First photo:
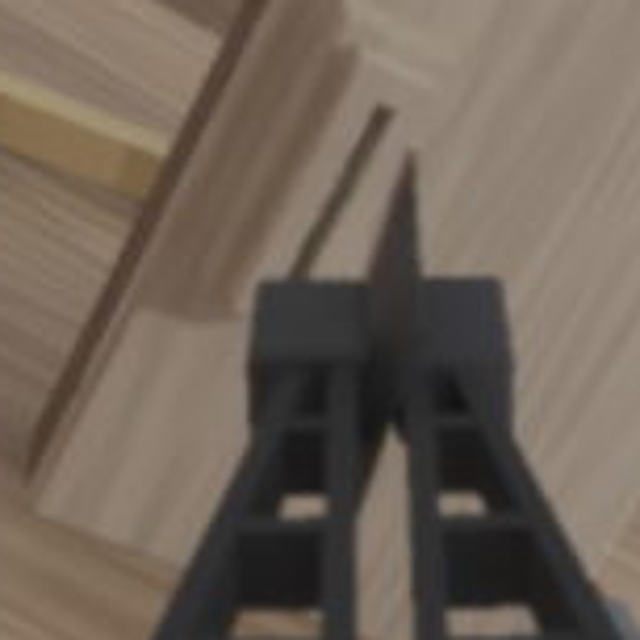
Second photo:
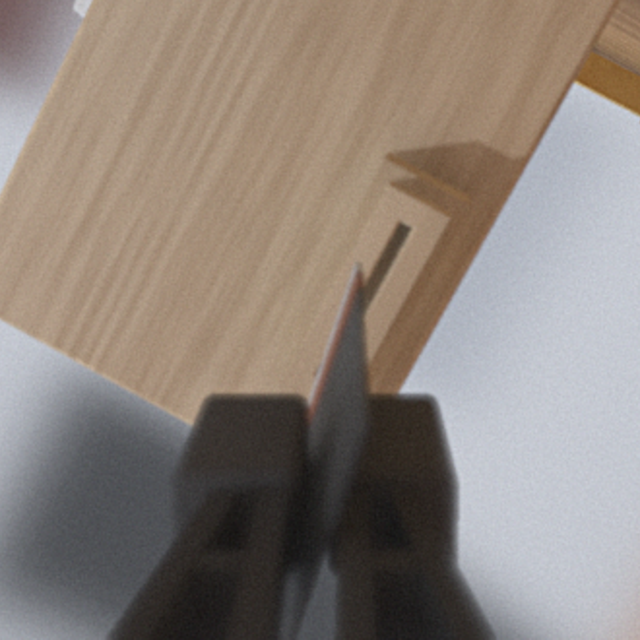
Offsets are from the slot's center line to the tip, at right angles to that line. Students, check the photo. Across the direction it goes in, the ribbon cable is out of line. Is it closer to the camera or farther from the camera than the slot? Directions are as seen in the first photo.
Closer

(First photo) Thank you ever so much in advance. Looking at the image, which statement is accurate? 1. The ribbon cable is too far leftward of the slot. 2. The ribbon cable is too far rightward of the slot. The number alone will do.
2

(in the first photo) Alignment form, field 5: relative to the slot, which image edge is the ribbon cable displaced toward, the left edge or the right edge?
Right edge

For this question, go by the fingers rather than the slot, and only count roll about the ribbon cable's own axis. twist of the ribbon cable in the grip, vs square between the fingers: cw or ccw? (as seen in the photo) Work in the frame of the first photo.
cw

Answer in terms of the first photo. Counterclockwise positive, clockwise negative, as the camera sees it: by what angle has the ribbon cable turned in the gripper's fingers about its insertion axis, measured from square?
-18°

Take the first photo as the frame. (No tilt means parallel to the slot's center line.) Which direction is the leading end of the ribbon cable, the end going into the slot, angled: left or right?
right

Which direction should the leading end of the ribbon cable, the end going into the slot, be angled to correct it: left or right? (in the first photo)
left

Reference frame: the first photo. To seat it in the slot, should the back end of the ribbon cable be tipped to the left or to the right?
right

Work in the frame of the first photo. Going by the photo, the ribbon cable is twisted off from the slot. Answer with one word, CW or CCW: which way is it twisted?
CCW

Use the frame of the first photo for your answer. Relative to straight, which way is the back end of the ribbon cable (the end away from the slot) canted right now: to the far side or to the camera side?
Camera side

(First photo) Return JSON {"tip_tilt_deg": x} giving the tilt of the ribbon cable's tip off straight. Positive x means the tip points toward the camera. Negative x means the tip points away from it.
{"tip_tilt_deg": -2}

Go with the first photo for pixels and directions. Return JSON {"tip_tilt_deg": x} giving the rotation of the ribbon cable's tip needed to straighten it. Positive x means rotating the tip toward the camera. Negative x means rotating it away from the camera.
{"tip_tilt_deg": 2}
